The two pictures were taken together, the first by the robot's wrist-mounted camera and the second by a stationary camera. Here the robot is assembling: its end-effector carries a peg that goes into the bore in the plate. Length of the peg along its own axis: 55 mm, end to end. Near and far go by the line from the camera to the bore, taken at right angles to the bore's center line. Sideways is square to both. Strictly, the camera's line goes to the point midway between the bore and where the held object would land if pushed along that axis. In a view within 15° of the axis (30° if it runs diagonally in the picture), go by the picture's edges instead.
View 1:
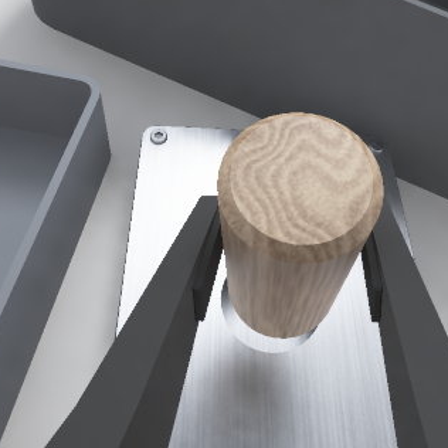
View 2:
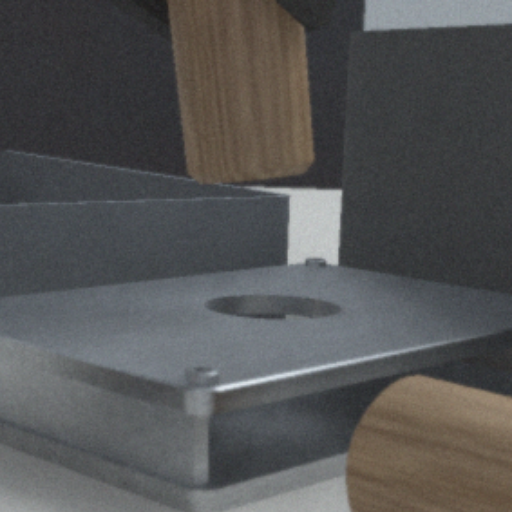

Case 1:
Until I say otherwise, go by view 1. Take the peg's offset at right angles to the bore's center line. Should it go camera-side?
No.

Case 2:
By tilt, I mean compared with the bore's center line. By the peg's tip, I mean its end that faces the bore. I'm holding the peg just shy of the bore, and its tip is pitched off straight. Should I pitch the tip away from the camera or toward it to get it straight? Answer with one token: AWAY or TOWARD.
TOWARD

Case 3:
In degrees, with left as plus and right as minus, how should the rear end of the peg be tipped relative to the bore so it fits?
-4°
